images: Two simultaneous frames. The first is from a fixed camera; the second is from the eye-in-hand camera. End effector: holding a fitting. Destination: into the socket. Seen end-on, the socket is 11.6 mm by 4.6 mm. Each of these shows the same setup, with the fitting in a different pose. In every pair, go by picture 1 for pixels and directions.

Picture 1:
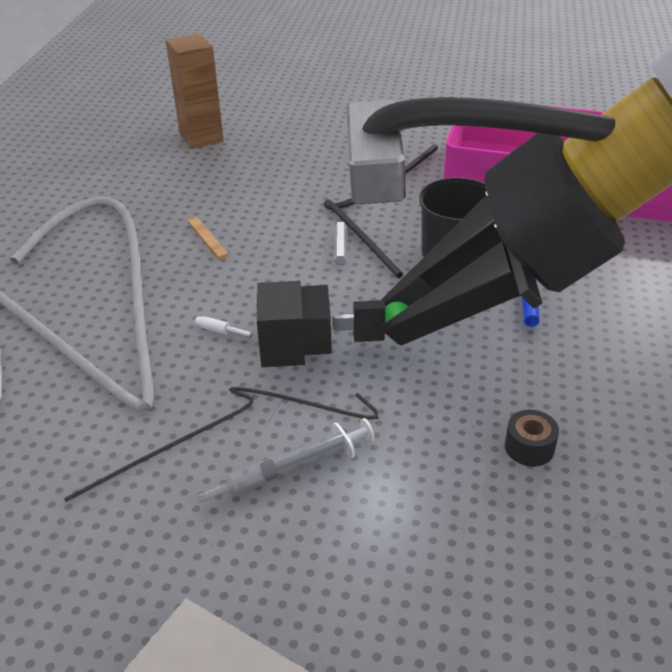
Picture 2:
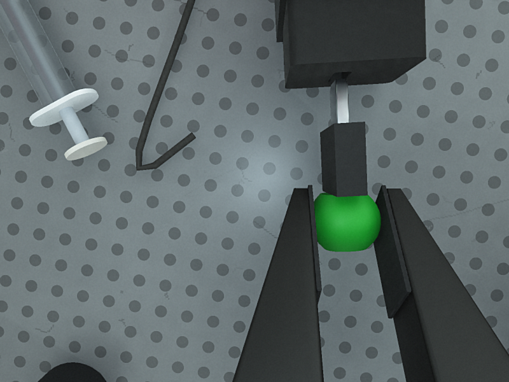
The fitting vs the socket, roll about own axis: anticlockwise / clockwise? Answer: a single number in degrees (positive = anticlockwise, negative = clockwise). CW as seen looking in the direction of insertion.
0

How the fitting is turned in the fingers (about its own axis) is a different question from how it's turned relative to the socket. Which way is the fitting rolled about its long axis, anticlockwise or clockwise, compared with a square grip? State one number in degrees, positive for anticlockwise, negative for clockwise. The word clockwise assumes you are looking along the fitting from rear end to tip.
0

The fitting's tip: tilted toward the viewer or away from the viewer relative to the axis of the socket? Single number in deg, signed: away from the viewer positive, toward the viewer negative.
0

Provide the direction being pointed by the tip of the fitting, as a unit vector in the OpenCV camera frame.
[-1.00, 0.05, -0.04]

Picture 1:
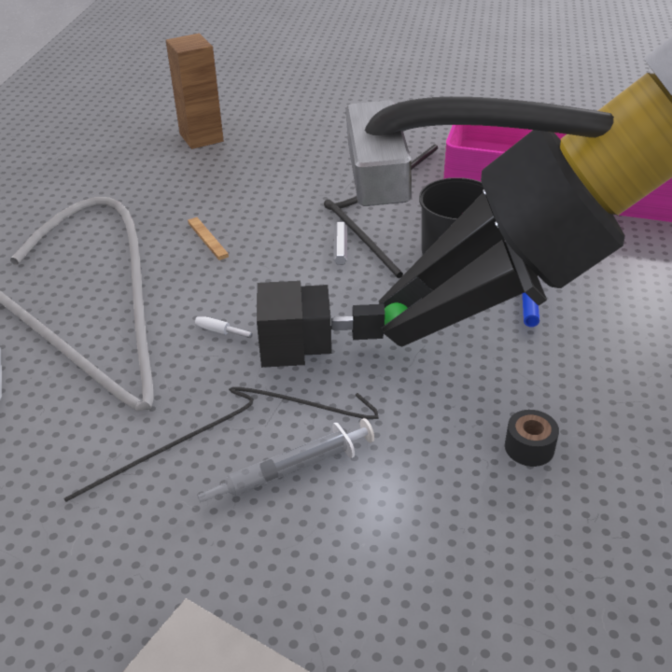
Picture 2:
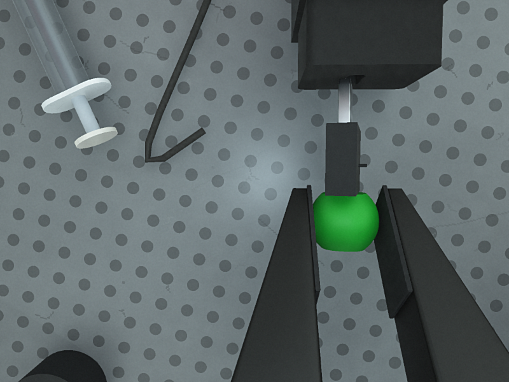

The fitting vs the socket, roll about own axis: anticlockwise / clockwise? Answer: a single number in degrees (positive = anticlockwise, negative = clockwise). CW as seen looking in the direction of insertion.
15

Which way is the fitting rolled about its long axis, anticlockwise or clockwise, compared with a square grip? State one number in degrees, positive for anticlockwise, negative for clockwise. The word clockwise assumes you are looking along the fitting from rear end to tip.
15

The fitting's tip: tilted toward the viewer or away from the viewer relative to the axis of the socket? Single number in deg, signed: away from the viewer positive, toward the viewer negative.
0

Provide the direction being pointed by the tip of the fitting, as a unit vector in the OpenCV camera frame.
[-1.00, 0.05, -0.04]
